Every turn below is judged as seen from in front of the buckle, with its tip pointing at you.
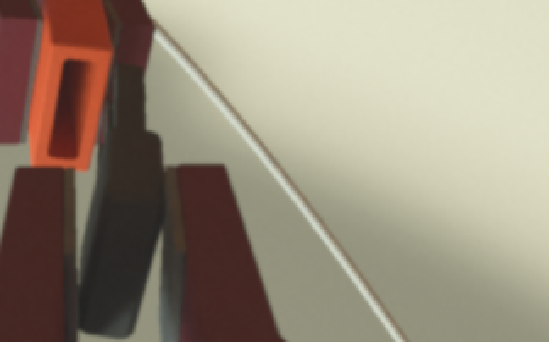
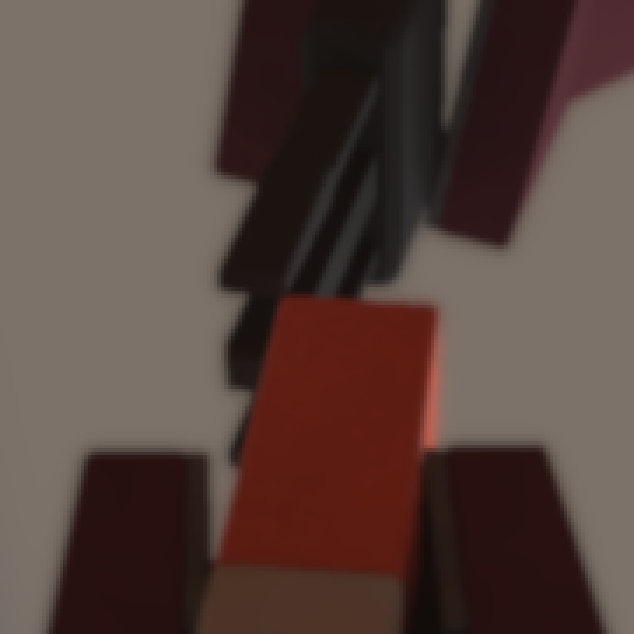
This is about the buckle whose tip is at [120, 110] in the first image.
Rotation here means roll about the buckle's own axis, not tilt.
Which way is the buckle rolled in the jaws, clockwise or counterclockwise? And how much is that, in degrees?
11° counterclockwise
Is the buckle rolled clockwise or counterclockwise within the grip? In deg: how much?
11° counterclockwise
